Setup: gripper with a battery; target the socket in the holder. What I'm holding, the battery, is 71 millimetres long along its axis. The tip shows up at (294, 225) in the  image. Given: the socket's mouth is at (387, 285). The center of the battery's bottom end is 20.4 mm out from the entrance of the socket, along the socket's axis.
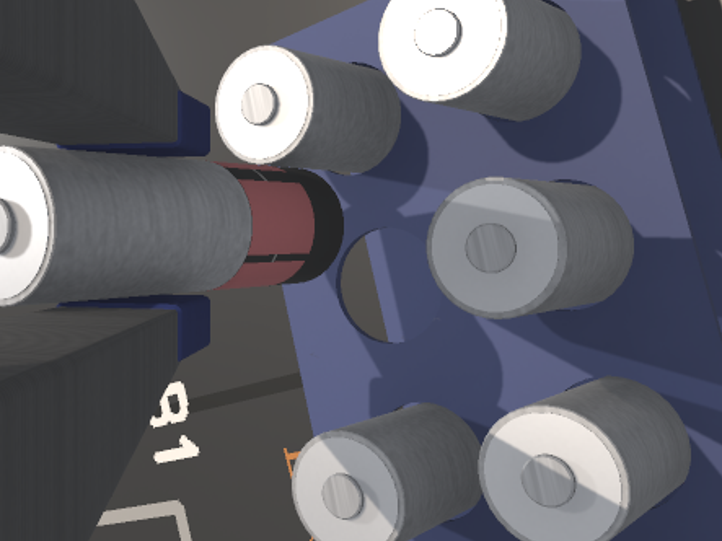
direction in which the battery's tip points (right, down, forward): [0.67, 0.00, 0.75]
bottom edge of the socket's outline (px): (390, 343)
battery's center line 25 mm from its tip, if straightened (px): (210, 225)
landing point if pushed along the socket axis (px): (350, 225)
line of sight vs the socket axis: 28°
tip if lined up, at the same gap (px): (332, 290)
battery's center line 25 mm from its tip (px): (210, 225)

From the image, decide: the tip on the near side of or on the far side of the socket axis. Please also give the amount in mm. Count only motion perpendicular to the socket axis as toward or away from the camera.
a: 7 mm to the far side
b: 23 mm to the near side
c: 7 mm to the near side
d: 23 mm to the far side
a

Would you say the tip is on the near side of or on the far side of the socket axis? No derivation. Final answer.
far side

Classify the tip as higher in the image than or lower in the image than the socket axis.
higher

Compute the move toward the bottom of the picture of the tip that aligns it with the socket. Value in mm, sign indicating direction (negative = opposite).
12
